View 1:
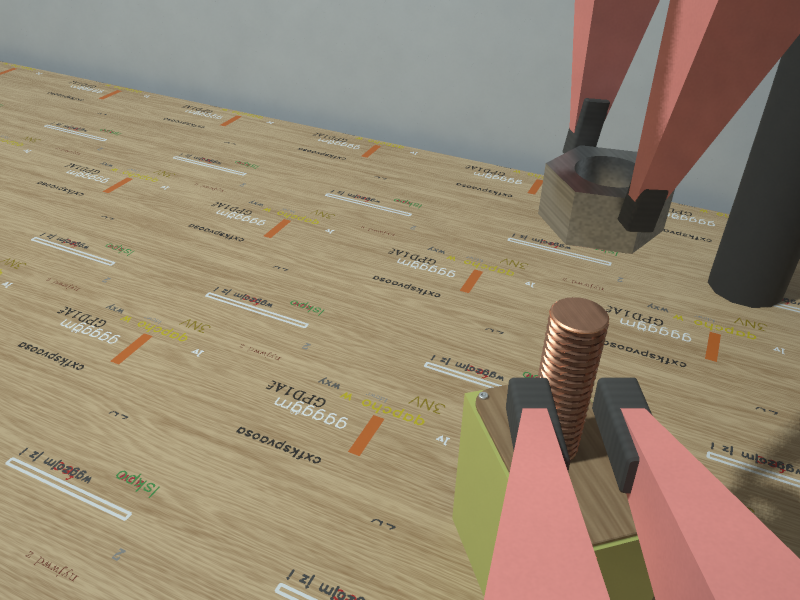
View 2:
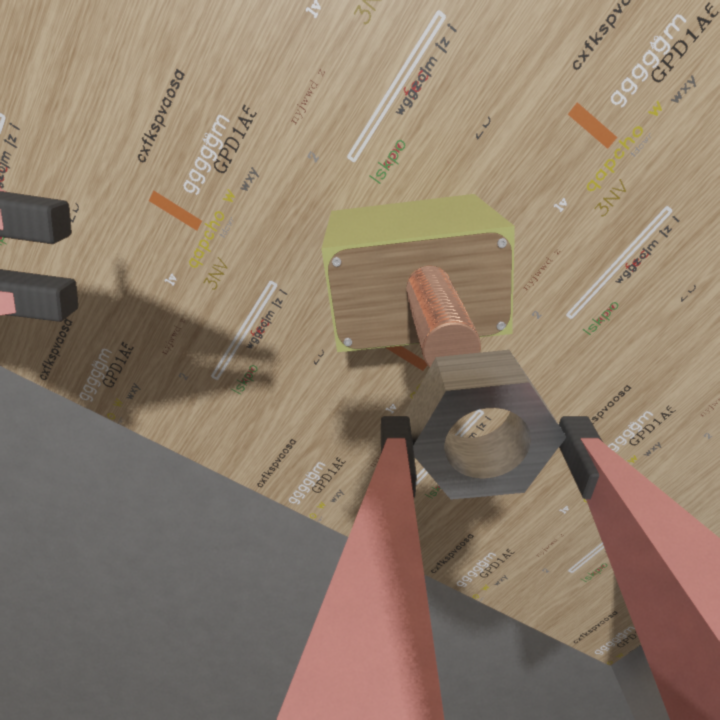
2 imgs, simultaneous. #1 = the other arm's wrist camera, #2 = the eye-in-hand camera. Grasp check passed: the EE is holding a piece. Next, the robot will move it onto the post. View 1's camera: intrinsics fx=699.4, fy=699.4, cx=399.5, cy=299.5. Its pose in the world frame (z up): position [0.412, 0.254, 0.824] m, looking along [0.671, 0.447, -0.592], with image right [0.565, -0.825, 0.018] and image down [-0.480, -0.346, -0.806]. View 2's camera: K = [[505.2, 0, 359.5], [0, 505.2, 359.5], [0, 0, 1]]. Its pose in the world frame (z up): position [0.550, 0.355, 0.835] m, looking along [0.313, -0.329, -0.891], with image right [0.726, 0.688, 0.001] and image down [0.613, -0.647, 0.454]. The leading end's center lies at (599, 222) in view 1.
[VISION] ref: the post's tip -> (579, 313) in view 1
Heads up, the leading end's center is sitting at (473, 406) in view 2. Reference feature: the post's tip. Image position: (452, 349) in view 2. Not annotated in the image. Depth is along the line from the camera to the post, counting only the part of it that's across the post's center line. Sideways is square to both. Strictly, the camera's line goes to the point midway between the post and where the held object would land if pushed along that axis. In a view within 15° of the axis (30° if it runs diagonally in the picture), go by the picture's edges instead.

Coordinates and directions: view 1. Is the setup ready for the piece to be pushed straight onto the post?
Yes. It's lined up and straight, so slide it straight on.
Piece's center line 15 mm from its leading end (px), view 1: (607, 185)
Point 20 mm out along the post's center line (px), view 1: (588, 271)
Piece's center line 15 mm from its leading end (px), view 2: (483, 433)
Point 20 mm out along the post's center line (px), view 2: (461, 374)
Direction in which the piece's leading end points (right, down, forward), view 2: [0.00, -0.45, 0.89]
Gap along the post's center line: 41.3 mm
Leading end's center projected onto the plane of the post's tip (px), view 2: (452, 350)
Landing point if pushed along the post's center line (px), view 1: (580, 313)

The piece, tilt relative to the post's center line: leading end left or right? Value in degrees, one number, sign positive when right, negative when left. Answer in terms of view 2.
0
